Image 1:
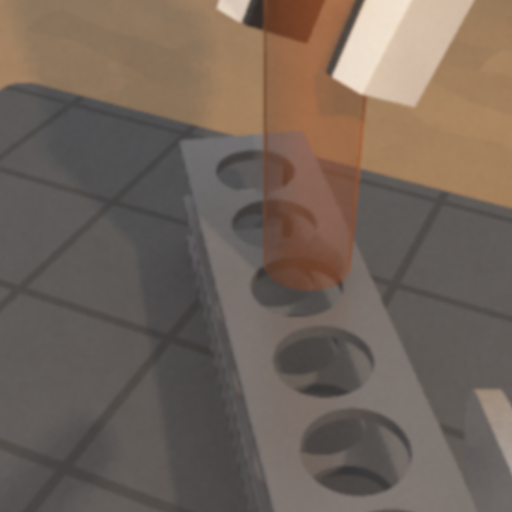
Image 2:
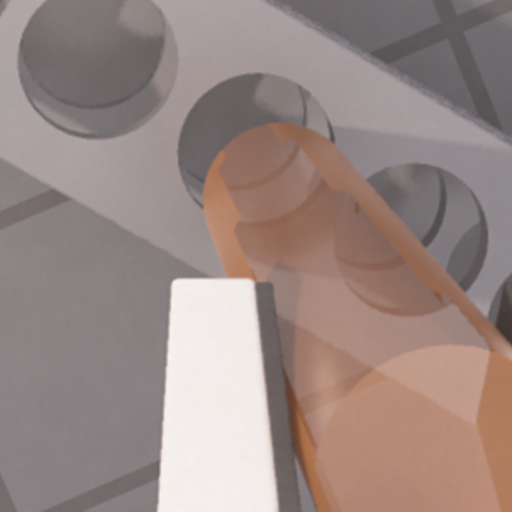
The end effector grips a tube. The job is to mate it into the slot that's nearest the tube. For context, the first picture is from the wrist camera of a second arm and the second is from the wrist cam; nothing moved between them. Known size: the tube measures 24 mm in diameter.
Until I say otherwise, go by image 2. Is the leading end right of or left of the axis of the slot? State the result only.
Right
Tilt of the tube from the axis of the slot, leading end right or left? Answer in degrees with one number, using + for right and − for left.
0
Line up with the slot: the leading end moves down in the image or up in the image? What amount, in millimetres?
Up, 7 mm
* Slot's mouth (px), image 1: (296, 286)
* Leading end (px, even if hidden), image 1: (306, 265)
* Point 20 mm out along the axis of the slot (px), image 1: (298, 225)
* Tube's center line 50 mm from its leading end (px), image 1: (315, 97)
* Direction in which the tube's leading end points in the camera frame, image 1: [-0.06, 0.72, 0.69]
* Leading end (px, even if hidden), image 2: (278, 196)
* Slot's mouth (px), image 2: (256, 151)
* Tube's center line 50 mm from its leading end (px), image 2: (351, 318)
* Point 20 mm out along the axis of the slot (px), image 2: (279, 186)
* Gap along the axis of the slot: 2 mm
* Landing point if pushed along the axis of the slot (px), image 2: (276, 193)
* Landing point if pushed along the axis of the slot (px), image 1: (306, 269)
